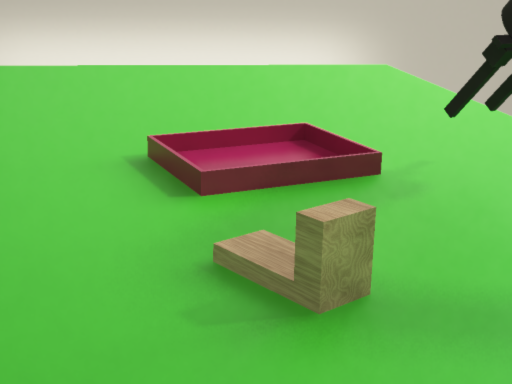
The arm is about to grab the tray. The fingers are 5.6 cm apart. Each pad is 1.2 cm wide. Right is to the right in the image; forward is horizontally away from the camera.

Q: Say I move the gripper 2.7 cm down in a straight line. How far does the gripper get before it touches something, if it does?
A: All the way
